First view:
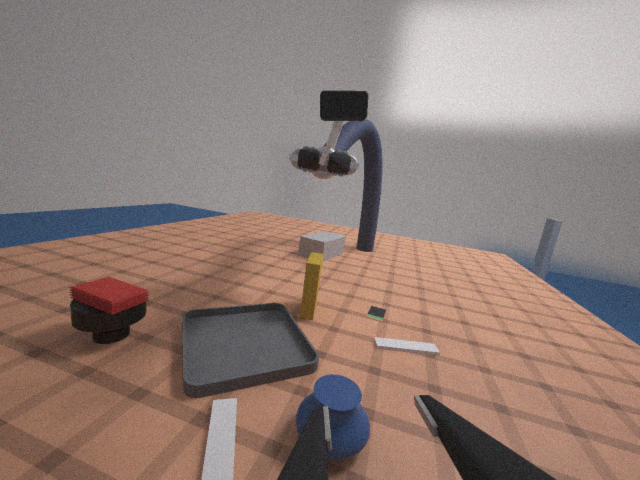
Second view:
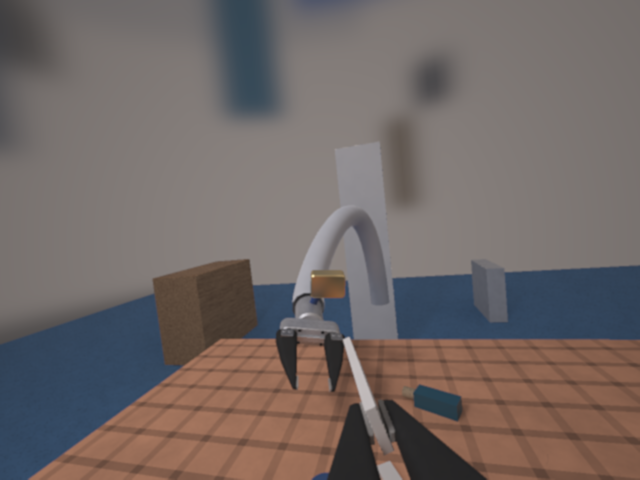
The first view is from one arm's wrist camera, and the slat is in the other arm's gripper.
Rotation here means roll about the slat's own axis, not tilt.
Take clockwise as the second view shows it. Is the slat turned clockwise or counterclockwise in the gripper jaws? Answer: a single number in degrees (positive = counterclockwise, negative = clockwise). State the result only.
17
